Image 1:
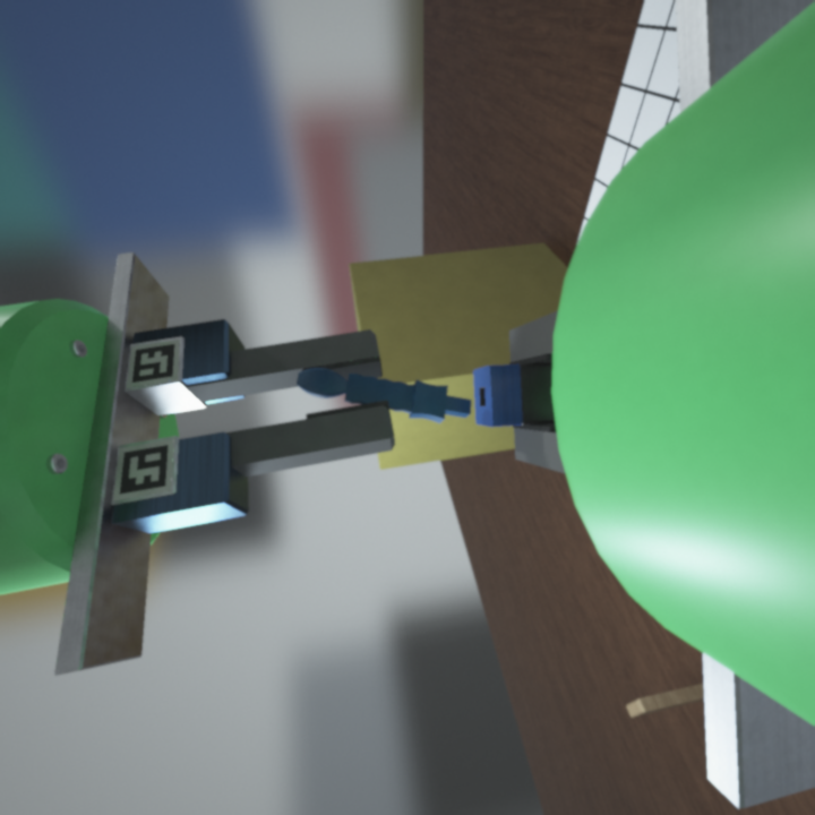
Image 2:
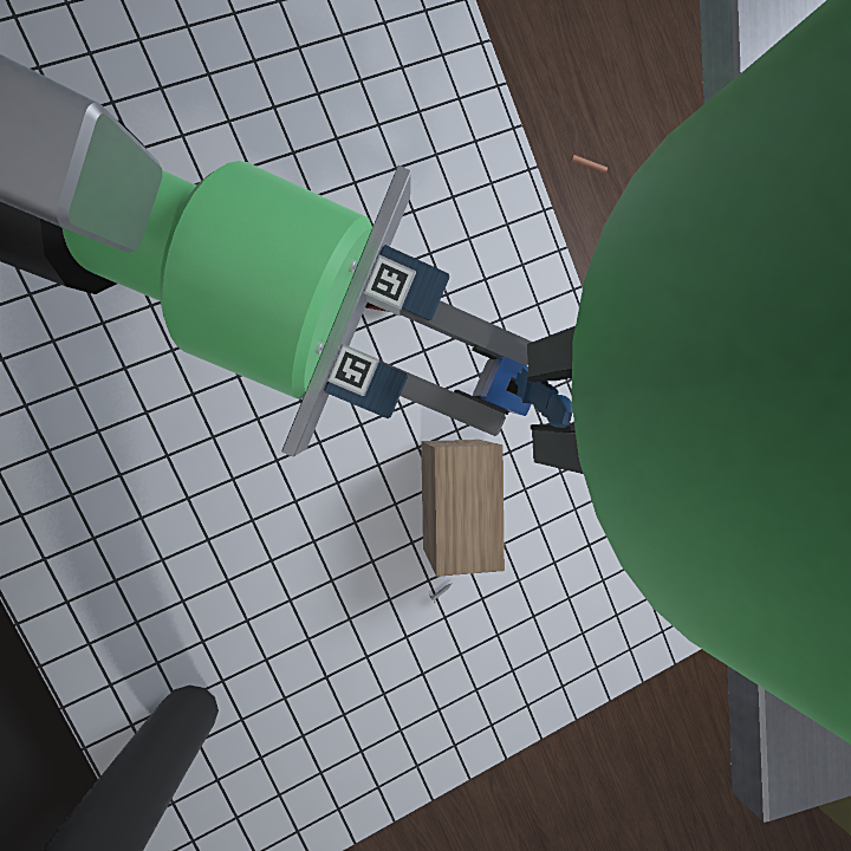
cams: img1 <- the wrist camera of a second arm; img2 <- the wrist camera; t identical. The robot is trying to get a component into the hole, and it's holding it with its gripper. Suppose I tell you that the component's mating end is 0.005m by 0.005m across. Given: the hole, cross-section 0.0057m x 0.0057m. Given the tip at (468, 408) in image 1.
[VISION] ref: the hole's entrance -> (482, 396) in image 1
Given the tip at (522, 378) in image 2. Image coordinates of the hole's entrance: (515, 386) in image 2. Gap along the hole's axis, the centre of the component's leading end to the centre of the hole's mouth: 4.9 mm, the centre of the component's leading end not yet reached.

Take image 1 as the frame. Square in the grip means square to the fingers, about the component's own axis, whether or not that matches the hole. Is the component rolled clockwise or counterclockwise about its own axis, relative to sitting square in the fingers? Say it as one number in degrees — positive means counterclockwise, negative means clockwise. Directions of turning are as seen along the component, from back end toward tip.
-12
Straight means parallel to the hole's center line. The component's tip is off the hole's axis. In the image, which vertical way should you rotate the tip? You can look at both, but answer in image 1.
Up
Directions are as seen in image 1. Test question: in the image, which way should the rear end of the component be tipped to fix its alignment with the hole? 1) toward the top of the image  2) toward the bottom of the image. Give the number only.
2
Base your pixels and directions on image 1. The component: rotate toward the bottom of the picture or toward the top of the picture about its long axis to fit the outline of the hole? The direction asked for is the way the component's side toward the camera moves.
down
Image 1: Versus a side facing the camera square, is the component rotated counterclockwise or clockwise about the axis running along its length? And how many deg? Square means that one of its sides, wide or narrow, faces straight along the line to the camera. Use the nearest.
Hard to tell from this view: somewhere between 13° counterclockwise and 48° counterclockwise. I'd look again from closer, or from another side.
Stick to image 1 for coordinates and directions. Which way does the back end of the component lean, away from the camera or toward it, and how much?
Toward the camera, 2 degrees.
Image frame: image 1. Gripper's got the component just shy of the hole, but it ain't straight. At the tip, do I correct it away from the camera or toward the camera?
Toward
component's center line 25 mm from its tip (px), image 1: (394, 395)
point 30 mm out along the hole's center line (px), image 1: (391, 401)
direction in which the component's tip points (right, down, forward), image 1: [0.98, 0.17, 0.14]
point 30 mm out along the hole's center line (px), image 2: (544, 388)
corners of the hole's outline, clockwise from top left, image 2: (511, 377), (523, 383), (518, 395), (506, 390)
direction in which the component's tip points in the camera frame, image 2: [0.00, -0.31, 0.95]
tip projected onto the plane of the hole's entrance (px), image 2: (518, 377)
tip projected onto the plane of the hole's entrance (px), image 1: (483, 408)
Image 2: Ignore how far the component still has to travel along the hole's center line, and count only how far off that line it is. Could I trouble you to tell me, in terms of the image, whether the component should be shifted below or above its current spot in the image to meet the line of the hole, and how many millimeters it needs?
Below, 3.6 mm
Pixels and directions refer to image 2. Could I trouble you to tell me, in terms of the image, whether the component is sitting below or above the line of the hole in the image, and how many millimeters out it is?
Above, 3.6 mm
